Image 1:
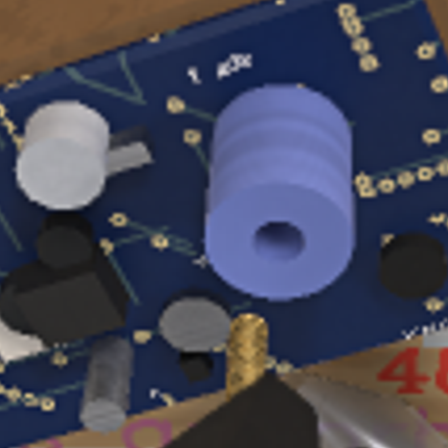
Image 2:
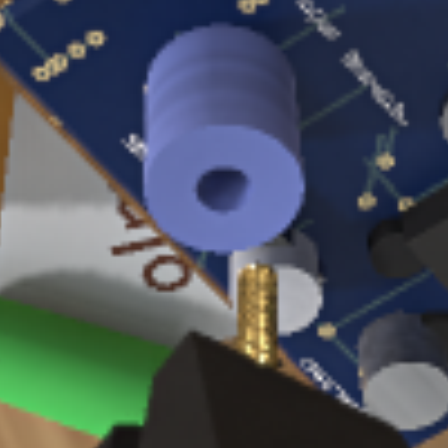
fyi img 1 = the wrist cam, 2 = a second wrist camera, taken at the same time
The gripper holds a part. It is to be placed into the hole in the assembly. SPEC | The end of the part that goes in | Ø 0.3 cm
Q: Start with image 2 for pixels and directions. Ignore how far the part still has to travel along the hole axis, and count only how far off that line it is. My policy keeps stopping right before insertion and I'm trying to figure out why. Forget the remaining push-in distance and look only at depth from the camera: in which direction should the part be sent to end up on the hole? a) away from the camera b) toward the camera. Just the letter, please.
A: b

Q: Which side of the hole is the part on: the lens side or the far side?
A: the far side

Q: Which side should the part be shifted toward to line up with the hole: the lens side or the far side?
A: the lens side

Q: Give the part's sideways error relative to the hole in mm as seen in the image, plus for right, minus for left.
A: +2.2 mm

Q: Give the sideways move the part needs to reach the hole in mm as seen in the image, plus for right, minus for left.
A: -2.2 mm

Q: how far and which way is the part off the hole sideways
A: 2.2 mm right
